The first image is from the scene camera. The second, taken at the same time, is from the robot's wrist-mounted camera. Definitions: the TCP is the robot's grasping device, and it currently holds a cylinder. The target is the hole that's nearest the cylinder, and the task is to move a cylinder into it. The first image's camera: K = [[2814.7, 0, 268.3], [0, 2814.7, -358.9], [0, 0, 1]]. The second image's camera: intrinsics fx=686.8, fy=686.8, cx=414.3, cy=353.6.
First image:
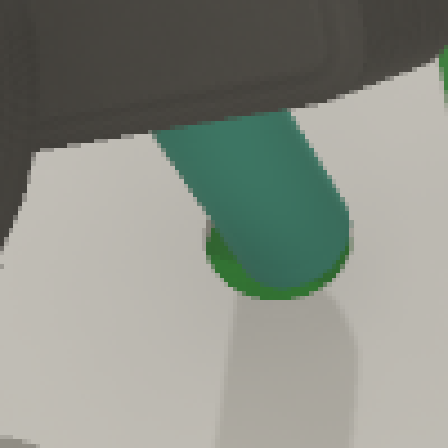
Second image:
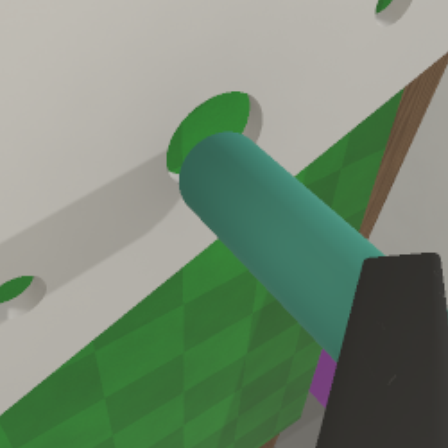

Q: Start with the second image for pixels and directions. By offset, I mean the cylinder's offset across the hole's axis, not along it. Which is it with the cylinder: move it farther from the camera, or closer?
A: Move it closer to the camera, 2 mm.

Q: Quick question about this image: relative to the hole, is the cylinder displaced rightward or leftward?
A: It's displaced leftward.

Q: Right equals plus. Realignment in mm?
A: 5 mm

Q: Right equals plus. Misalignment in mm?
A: -5 mm

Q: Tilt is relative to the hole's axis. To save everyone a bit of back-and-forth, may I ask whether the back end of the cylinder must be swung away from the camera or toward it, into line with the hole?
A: Away

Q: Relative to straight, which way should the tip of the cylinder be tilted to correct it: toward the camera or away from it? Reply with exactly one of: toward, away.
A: toward

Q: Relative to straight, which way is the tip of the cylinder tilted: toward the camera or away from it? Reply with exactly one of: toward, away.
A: away
